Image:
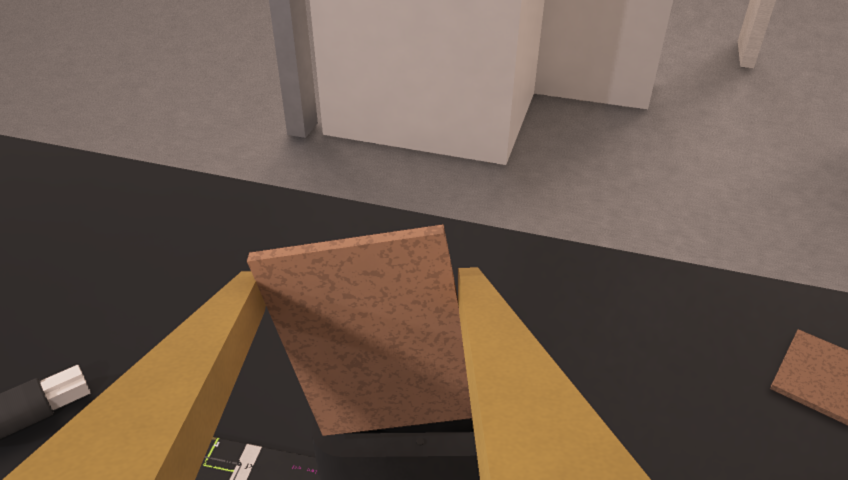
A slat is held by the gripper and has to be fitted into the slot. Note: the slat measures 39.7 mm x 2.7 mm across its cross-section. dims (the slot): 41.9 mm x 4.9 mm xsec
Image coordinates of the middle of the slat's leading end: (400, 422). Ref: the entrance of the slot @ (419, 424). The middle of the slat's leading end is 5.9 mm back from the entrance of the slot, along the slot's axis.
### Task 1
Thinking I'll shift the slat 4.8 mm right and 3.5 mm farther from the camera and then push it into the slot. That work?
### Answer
No. Tilt the slat's rear end 10° right, pivoting on its leading end. Then make that move, and guide it straight in.
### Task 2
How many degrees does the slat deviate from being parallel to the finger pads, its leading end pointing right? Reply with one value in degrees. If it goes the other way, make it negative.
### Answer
+9
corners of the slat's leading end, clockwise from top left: (324, 427), (479, 408), (480, 417), (322, 436)
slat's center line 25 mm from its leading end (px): (379, 356)
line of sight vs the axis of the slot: 36°
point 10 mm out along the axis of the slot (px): (419, 400)
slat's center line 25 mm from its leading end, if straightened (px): (398, 355)
